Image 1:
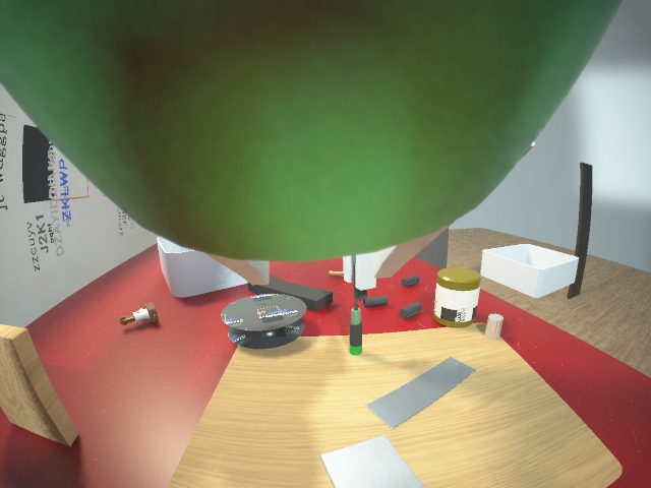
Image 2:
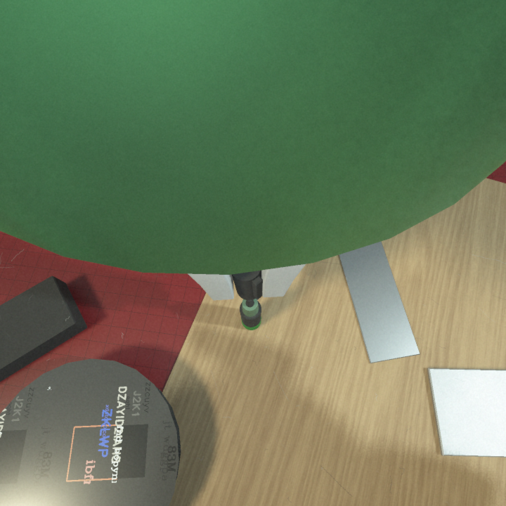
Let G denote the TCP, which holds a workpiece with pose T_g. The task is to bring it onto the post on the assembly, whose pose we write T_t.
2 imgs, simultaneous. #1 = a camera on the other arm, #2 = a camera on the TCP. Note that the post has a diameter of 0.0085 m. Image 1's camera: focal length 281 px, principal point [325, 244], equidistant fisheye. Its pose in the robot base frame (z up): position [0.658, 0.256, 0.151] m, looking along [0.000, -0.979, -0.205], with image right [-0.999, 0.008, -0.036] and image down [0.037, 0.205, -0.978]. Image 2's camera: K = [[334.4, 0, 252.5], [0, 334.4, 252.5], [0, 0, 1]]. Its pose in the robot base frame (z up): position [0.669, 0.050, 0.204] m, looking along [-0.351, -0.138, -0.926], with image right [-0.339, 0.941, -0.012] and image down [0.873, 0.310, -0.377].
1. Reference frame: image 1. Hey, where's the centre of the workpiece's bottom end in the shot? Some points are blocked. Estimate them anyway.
[360, 297]
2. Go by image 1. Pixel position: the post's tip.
[356, 301]
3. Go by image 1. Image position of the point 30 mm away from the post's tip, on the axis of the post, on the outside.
[355, 268]
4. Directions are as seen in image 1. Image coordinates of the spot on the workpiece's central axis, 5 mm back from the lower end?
[360, 292]
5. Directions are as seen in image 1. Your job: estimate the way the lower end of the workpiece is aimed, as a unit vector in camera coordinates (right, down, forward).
[0.05, 0.98, 0.18]
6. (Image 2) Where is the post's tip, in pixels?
[249, 298]
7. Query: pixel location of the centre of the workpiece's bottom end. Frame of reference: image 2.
[249, 287]
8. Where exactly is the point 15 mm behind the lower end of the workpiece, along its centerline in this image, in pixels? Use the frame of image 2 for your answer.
[247, 277]
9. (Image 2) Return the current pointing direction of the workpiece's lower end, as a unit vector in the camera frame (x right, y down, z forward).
[0.04, 0.37, 0.93]
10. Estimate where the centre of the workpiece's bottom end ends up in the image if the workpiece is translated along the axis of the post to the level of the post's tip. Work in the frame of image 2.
[249, 289]
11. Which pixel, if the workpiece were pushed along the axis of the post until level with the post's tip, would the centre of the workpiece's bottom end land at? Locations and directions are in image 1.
[360, 300]
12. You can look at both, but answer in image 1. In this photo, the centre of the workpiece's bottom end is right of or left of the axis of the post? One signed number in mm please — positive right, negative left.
4.0
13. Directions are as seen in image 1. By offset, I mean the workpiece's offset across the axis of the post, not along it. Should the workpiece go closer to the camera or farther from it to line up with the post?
Closer
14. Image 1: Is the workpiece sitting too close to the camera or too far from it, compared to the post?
Too far
